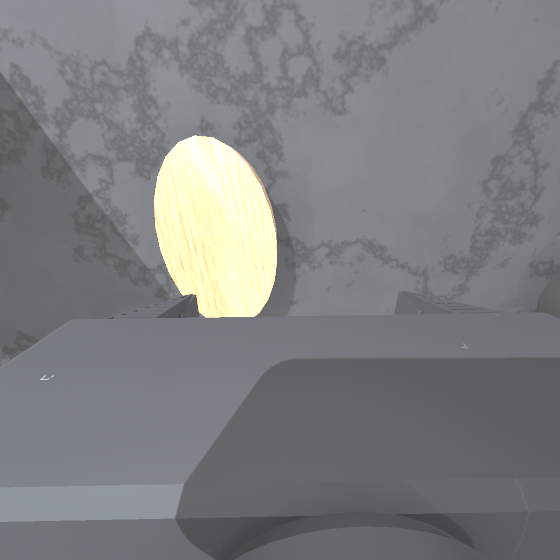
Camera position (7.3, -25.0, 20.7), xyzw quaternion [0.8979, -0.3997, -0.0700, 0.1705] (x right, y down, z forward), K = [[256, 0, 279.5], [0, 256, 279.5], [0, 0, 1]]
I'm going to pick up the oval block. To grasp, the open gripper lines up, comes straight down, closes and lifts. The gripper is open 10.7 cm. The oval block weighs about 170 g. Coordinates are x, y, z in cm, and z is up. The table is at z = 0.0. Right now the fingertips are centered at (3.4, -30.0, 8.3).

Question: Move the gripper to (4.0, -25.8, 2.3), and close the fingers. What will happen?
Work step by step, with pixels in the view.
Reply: Open fingertips: (179, 225) and (330, 223)
Their height above the table: 2.3 cm
Way in: a finger hits the oval block at (174, 237).
Answer: A finger hits the oval block on the way in.
